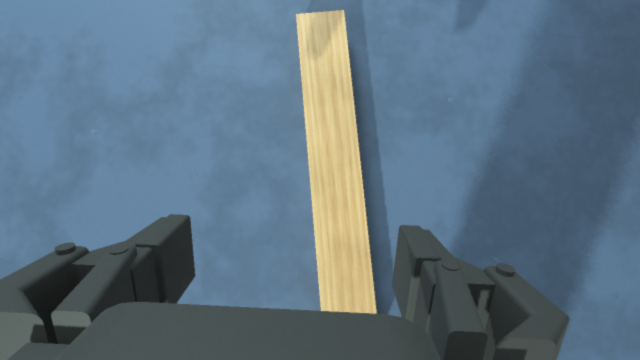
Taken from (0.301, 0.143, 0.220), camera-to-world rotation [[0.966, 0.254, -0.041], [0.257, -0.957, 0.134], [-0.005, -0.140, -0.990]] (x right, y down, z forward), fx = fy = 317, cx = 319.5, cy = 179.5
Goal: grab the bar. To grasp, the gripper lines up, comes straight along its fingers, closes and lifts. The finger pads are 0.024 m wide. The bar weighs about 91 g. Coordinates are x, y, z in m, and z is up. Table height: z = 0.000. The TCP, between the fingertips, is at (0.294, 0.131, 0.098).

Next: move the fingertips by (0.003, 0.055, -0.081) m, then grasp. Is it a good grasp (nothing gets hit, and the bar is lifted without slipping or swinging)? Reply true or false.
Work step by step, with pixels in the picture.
Open fingertips: (273, 156) and (389, 161)
Their height above the table: 0.018 m
Way in: clear.
The fingers overlap it by 0.008 m from their tips.
Width at the pads: 0.035 m
Once gripped, the pads press on it about 10° from head-on.
Weight: about 91 g
Center of mass: (334, 175)
The pads can hold that.
Answer: true

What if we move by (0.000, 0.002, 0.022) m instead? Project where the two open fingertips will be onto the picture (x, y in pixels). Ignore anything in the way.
(168, 246) and (413, 257)

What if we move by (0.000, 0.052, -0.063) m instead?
(262, 153) and (390, 159)

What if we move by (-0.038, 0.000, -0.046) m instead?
(160, 222) and (304, 228)

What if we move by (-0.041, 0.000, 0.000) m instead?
(90, 218) and (288, 227)

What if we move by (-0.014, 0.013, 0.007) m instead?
(161, 202) and (371, 212)

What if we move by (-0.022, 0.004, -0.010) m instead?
(155, 222) and (338, 231)

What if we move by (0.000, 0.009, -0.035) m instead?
(227, 223) and (382, 230)

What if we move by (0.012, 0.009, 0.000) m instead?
(232, 231) and (432, 240)
